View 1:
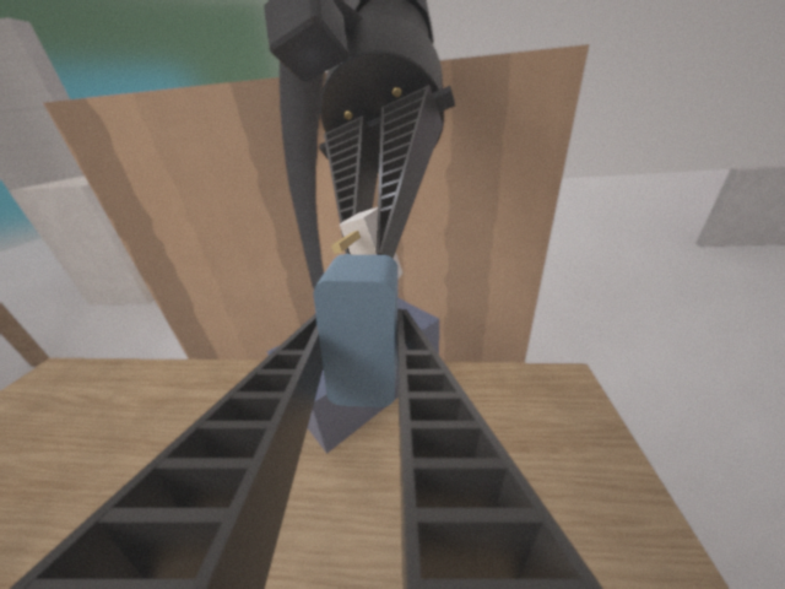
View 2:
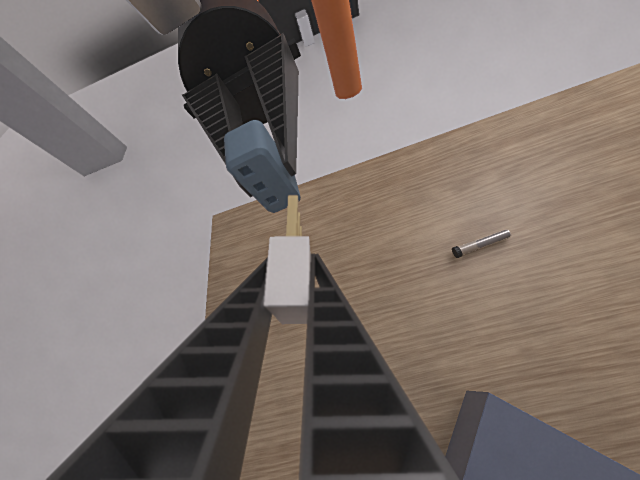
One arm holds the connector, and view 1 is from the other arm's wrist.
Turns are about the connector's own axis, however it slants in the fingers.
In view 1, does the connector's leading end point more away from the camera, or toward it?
Toward
